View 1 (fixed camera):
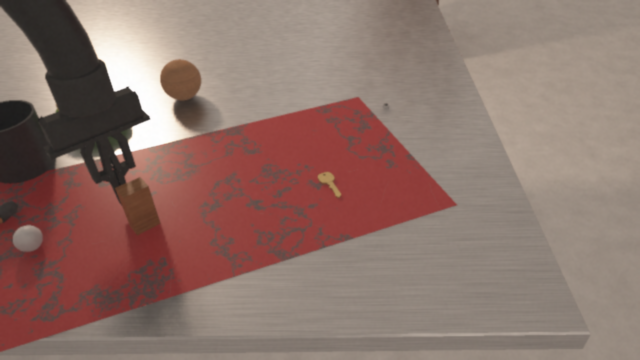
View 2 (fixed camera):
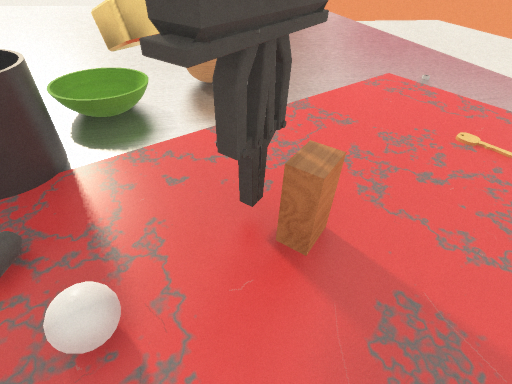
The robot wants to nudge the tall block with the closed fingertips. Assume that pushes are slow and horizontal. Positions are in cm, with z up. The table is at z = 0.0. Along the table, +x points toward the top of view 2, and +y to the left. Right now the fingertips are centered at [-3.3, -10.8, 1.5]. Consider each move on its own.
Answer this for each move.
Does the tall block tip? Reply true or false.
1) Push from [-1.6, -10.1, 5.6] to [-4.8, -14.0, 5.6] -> true
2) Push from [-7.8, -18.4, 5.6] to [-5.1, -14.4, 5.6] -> true
